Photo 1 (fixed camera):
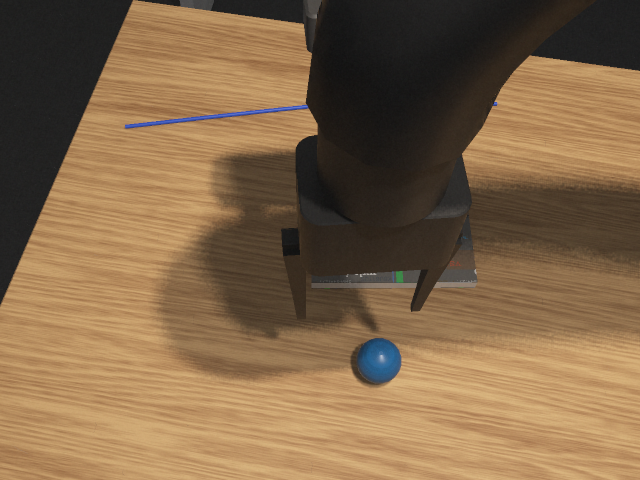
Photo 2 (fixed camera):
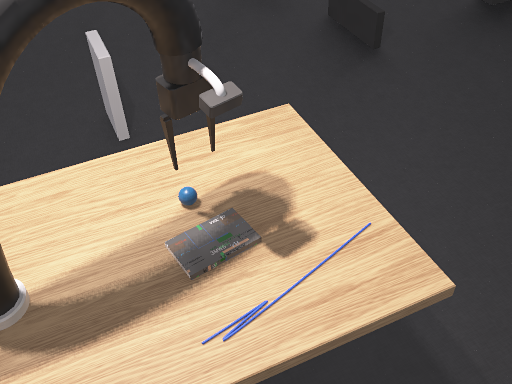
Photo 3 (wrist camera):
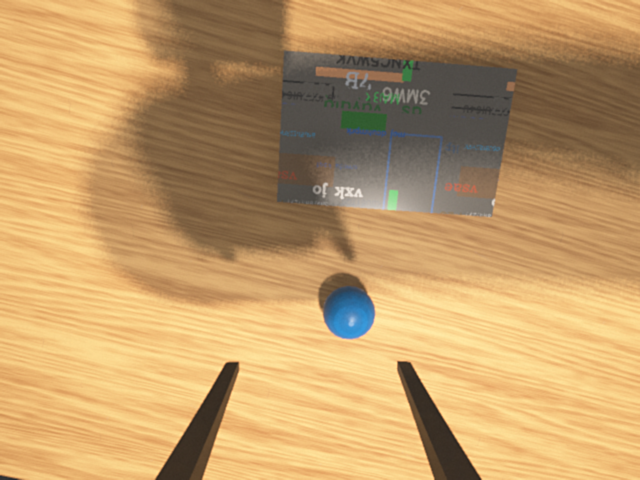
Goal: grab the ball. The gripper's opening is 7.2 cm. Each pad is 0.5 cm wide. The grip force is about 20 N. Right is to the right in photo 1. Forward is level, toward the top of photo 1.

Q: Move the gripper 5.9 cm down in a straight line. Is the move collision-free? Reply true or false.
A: true
